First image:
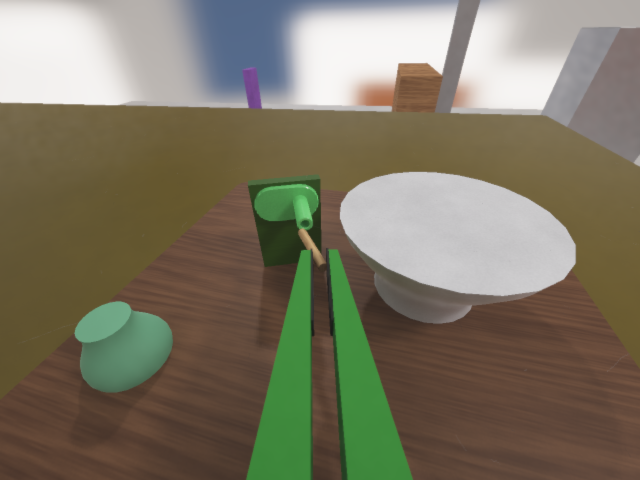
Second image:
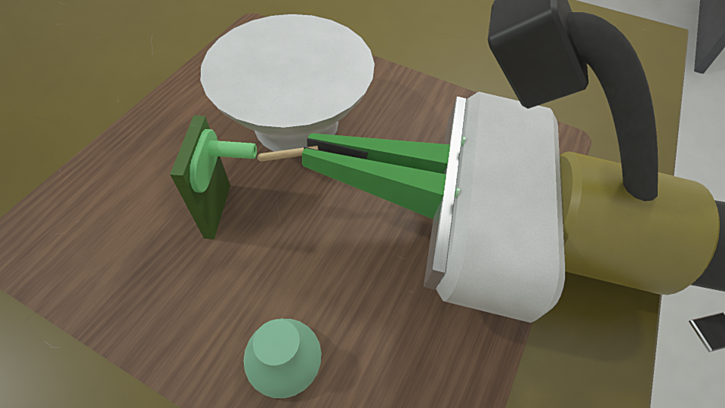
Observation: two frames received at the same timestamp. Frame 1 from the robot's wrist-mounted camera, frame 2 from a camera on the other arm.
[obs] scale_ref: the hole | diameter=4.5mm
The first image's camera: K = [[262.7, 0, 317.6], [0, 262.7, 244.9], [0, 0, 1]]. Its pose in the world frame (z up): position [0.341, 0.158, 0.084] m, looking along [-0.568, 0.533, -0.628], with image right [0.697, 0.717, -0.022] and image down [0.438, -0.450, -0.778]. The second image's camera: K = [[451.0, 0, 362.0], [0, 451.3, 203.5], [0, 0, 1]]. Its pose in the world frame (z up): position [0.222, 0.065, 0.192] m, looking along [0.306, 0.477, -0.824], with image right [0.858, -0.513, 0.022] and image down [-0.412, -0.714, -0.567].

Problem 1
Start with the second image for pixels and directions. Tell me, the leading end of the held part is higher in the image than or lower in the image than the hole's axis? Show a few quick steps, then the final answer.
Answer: Leading end at (257, 157), hole at (254, 151)
Gap along the axis ≈ 1.5 mm
Pushed straight in, it lands at (254, 157)
Its miss has a component of 6.4 px down in the image
Scale that way ≈ 1.89 px/mm
Offset = 6.4 / 1.89 = 3.4 mm
Answer: Lower
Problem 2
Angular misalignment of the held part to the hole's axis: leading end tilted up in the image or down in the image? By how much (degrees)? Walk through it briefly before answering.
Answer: Leading end at (257, 157)
30 mm back along its center line: (313, 150)
If it were straight, that would be at (313, 161)
The difference has a component of 11.6 px up in the image
At about 1.89 px/mm, that's 11.6 / 1.89 = 6.1 mm
Its rear end leans asin(6.1 / 30) = 12° that way, so its leading end points down in the image
Answer: Down, 12°
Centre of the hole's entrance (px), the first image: (305, 224)
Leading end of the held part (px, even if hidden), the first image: (301, 230)
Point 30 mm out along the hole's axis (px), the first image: (314, 265)
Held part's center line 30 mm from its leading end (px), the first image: (321, 264)
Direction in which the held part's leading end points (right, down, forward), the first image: [-0.32, -0.50, 0.81]
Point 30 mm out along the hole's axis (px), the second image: (311, 155)
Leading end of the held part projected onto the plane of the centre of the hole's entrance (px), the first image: (300, 229)
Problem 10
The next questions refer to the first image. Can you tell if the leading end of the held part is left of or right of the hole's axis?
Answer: Left
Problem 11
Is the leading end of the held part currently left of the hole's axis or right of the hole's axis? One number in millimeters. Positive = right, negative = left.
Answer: -2.6
